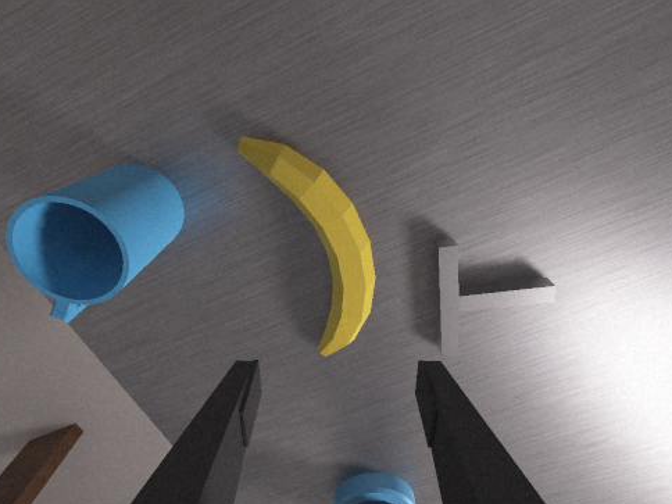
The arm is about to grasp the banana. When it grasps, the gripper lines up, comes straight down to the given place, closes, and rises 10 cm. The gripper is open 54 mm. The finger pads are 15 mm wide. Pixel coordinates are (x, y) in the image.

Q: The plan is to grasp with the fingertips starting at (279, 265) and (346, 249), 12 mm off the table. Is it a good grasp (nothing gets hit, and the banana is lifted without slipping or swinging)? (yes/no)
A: no
